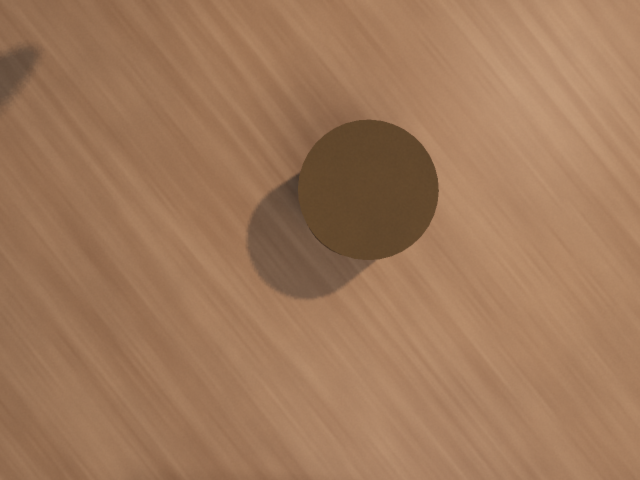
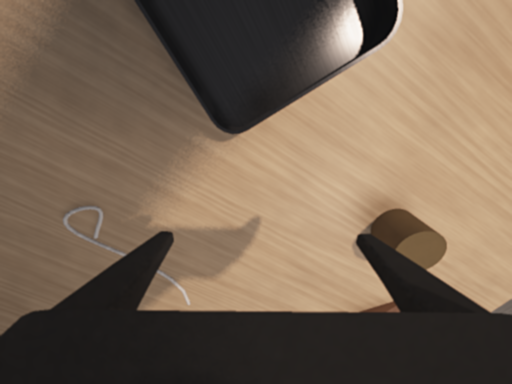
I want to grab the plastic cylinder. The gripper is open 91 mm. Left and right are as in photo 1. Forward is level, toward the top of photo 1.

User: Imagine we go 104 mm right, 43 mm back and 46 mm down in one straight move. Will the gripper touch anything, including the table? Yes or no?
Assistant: No
